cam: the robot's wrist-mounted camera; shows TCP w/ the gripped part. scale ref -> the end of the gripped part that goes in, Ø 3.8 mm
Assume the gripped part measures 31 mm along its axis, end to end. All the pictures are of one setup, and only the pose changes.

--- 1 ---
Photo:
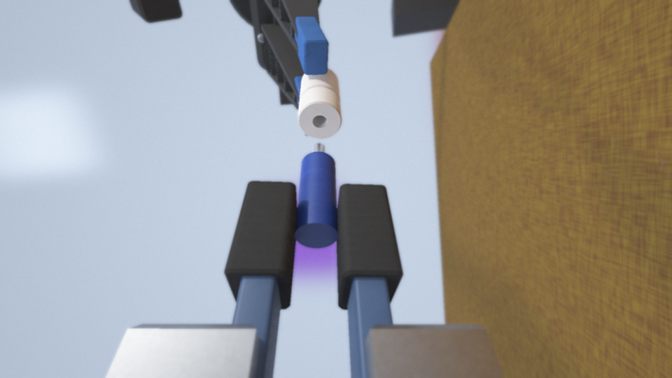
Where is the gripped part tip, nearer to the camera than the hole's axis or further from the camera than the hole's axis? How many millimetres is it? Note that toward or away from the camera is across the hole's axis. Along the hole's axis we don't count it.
Further, 4.1 mm
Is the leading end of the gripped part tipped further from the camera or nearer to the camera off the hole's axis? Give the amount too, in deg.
Further, 1°
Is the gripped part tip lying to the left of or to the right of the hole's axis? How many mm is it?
Left, 0.1 mm
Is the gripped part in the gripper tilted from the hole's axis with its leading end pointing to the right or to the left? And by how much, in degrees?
Right, 1°
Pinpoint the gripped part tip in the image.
(319, 148)
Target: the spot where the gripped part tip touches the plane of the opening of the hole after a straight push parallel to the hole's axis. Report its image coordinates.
(319, 133)
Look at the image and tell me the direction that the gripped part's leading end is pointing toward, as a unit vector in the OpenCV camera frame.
[-0.02, -0.71, 0.71]

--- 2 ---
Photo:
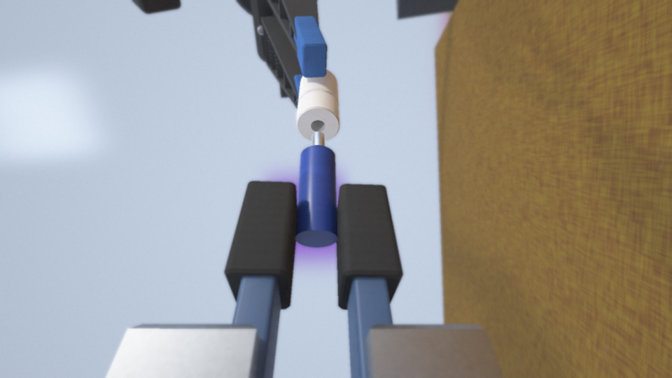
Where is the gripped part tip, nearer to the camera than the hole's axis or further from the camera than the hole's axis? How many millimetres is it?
Nearer, 1.8 mm
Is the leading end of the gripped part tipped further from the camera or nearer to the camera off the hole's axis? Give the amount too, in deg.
Nearer, 7°
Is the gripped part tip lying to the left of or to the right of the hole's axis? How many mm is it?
Right, 0.2 mm
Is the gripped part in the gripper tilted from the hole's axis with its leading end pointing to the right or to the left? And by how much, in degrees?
0°
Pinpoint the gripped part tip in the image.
(318, 136)
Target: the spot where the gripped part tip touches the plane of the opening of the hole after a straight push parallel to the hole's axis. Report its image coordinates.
(318, 121)
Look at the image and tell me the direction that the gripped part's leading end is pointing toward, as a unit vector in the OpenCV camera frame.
[-0.02, -0.83, 0.56]

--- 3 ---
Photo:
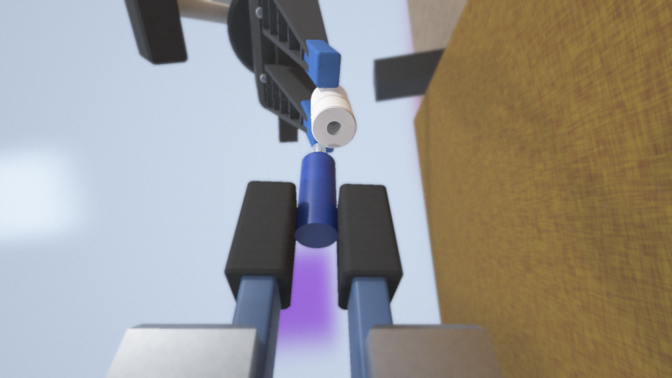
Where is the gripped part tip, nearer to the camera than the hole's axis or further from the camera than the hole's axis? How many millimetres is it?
Further, 4.4 mm
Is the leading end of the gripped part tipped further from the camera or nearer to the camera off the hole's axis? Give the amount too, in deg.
Nearer, 10°
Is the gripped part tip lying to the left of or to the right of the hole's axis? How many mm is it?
Left, 4.9 mm
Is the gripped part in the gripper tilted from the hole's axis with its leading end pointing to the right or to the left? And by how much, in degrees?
Right, 4°
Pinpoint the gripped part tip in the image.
(319, 148)
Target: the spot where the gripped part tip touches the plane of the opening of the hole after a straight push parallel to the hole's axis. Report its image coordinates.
(318, 144)
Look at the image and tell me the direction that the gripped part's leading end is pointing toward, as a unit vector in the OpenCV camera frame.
[-0.02, -0.71, 0.71]

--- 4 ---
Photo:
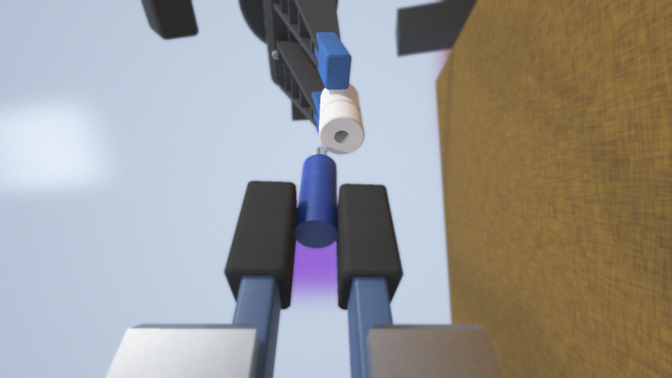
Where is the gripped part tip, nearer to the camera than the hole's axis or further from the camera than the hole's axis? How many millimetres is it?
Further, 4.4 mm
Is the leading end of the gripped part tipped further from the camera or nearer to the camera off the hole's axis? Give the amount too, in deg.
Further, 2°
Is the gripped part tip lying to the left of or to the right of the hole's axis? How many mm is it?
Left, 6.0 mm
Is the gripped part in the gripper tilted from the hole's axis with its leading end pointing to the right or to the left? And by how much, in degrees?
0°
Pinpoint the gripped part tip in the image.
(320, 152)
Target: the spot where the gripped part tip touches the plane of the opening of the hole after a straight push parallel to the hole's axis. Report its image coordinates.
(320, 150)
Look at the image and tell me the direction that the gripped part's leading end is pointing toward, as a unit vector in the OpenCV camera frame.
[-0.01, -0.66, 0.75]

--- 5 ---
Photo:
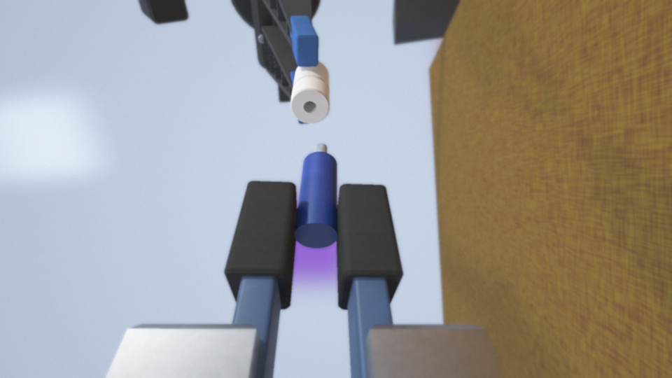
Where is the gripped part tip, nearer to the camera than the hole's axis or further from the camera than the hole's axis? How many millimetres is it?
Further, 1.4 mm
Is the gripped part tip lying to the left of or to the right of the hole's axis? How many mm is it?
Right, 4.0 mm
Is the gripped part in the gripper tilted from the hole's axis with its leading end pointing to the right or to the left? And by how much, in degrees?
Right, 1°
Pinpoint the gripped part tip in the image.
(321, 148)
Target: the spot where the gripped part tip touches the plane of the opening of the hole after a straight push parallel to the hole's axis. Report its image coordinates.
(322, 111)
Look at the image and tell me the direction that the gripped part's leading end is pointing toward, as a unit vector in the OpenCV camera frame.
[0.00, -0.71, 0.71]

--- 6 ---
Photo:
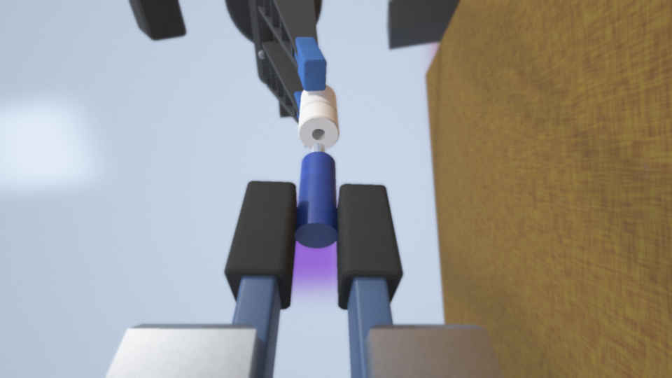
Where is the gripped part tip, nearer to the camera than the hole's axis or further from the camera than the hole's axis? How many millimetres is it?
Nearer, 1.8 mm
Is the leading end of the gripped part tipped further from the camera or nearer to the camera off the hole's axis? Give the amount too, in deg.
Nearer, 1°
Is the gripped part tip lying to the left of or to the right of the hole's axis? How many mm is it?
Right, 0.1 mm
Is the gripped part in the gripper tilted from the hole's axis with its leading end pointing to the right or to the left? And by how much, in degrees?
Right, 1°
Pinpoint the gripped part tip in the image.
(319, 148)
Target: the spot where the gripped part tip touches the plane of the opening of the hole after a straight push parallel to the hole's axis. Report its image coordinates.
(319, 129)
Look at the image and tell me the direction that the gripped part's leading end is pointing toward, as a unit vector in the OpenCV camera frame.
[-0.02, -0.71, 0.71]

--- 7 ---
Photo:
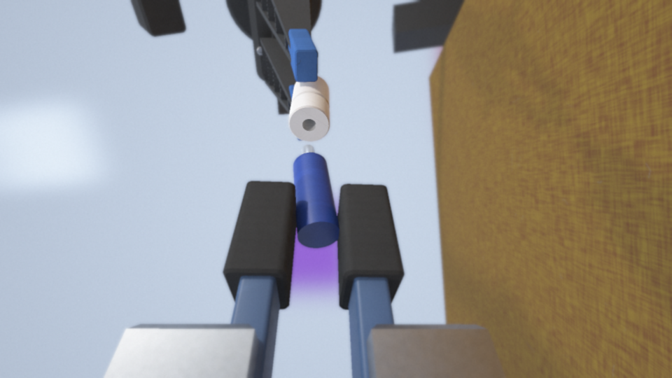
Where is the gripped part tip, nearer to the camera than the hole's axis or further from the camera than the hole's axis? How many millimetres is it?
Further, 1.3 mm
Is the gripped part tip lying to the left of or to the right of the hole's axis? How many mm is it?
Right, 0.2 mm
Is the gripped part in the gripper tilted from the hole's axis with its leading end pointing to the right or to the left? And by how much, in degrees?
Left, 7°
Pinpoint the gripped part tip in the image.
(308, 149)
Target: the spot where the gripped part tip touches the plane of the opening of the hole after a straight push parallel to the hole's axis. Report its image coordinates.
(309, 128)
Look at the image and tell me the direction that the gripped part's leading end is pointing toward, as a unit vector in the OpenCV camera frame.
[-0.14, -0.69, 0.71]

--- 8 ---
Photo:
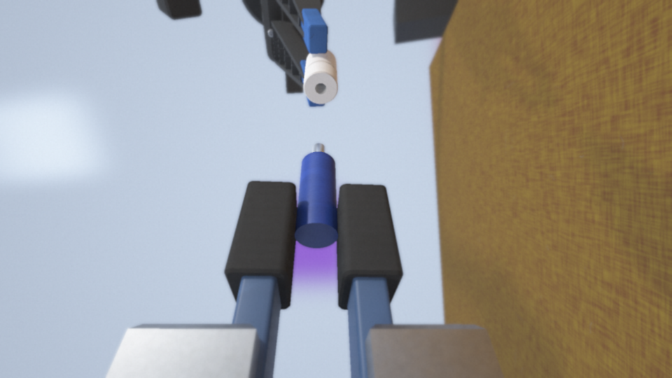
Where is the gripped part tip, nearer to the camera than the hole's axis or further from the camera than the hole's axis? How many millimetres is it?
0.0 mm
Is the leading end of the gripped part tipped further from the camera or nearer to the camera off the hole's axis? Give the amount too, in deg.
0°
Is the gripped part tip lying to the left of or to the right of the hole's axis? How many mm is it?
0.0 mm
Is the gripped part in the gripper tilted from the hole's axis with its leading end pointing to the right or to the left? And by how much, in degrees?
0°
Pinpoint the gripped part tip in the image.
(319, 148)
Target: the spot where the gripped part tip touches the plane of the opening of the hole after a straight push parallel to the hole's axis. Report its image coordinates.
(320, 88)
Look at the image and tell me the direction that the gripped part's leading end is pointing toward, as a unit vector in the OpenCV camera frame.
[-0.02, -0.71, 0.71]
